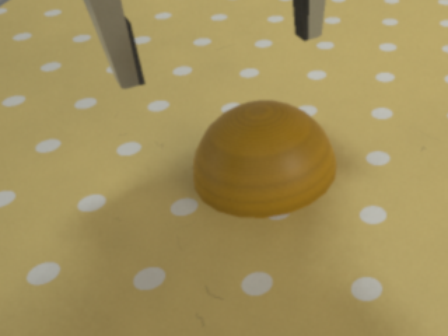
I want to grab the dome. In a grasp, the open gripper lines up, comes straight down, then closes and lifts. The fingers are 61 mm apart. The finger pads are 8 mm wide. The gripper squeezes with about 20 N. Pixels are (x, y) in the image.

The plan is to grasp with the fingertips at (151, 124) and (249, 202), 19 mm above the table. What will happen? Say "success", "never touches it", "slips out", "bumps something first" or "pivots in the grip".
never touches it
